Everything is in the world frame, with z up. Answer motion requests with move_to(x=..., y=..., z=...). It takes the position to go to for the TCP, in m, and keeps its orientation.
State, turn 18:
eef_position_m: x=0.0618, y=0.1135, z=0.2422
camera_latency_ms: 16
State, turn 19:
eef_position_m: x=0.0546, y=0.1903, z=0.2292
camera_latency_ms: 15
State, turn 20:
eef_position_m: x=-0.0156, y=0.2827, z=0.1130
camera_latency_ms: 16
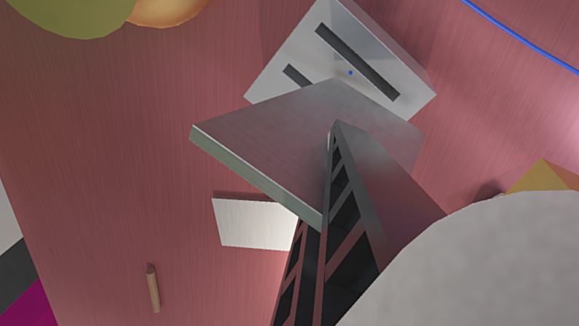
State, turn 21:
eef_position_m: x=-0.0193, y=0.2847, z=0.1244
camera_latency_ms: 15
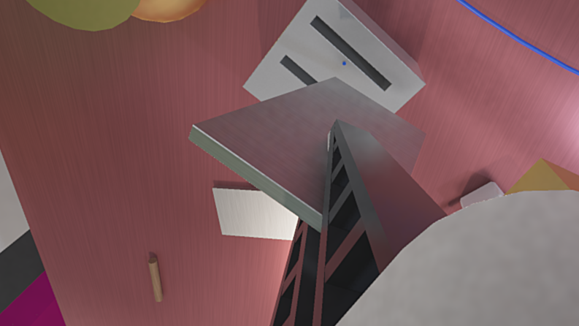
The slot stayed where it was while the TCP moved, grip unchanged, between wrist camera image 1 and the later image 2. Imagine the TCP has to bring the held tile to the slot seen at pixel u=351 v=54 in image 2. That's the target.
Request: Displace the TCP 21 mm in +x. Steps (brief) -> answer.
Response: Now at x=-0.0193, y=0.2847, z=0.1244
Move by x=0.0210, y=0.0000, z=0.0000
x: -0.0193 + 0.0210 = 0.0017
y: 0.2847 + 0.0000 = 0.2847
z: 0.1244 + 0.0000 = 0.1244
Answer: move_to(x=0.0017, y=0.2847, z=0.1244)
